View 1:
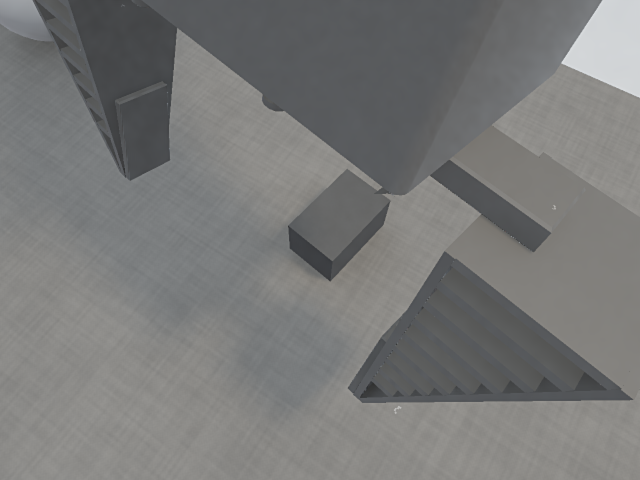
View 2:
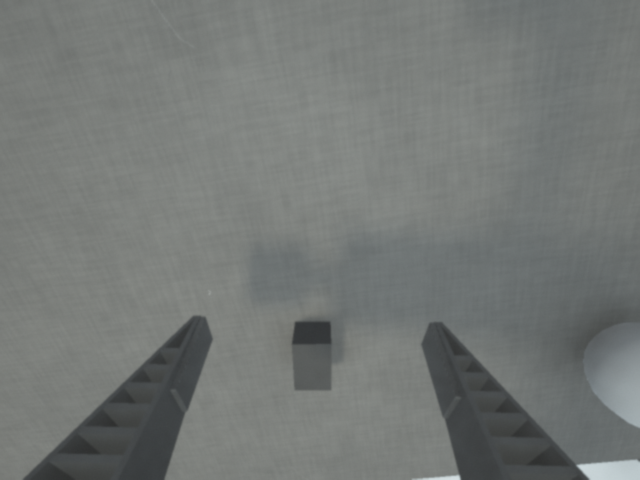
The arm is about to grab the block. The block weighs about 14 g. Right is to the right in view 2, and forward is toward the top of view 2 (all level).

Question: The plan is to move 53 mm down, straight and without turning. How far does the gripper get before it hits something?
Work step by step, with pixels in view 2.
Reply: Path of the gripper's tip: (317, 330) to (318, 275)
Height above the table: 40 mm to -13 mm
After 39 mm, a finger hits the table at (404, 299).
Answer: About 39 mm

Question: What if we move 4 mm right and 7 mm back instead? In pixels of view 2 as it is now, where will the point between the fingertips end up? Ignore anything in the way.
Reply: (326, 342)

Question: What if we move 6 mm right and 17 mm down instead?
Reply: (329, 309)
